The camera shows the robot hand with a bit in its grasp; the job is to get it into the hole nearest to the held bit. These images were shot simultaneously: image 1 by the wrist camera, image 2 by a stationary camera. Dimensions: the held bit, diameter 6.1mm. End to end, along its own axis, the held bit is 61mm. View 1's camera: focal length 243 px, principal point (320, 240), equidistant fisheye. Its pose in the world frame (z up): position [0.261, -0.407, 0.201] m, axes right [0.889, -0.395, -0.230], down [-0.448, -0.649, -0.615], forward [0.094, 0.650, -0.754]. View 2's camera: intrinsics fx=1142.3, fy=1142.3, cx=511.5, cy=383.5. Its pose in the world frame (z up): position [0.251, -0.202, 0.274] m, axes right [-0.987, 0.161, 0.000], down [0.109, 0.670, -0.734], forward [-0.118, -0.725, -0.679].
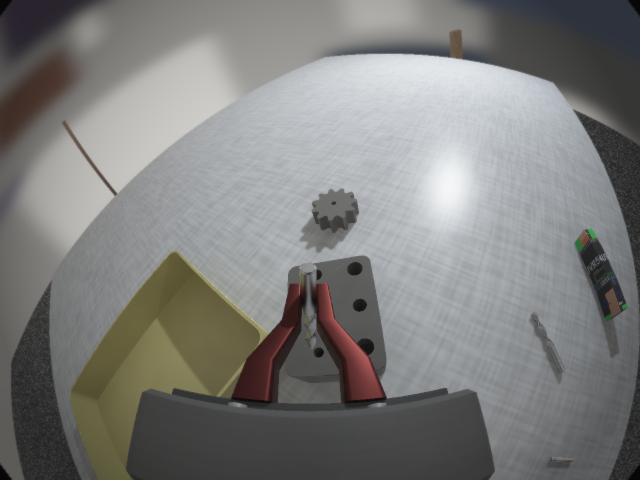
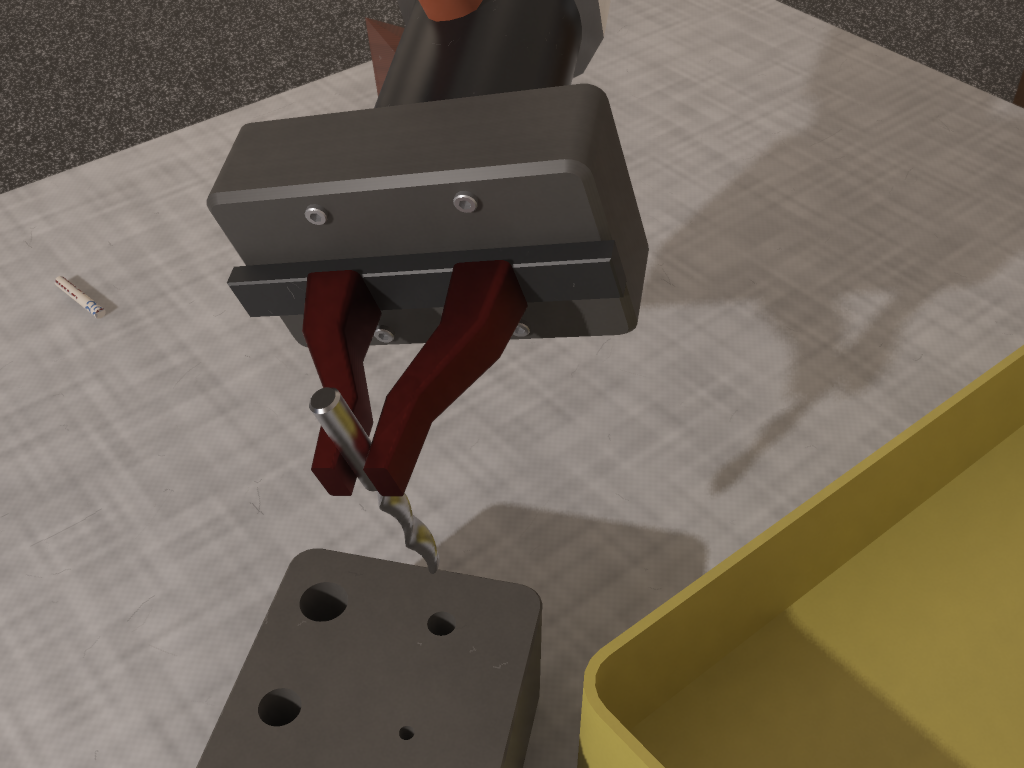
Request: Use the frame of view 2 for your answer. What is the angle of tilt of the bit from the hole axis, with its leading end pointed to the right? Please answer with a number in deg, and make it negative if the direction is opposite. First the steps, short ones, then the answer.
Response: Leading end at (433, 561)
50 mm back along its center line: (345, 432)
If it were straight, that would be at (421, 398)
The difference has a component of 77.4 px to the left
At about 5.28 px/mm, that's 77.4 / 5.28 = 14.7 mm
Its tail end leans asin(14.7 / 50) = 17° that way, so its leading end points to the right
So: 17
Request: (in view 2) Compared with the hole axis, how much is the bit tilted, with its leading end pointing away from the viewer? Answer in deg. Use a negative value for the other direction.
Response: 6
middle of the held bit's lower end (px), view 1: (310, 344)
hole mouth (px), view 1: (318, 352)
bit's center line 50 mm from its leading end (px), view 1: (308, 286)
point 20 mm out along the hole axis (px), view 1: (310, 344)
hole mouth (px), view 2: (441, 623)
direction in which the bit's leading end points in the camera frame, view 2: [0.28, 0.61, 0.74]
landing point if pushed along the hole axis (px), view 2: (437, 621)
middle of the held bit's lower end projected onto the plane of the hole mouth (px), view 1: (320, 352)
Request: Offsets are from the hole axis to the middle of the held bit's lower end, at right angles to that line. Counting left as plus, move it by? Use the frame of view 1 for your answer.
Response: 1.0 mm
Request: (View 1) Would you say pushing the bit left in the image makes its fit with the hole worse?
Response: No
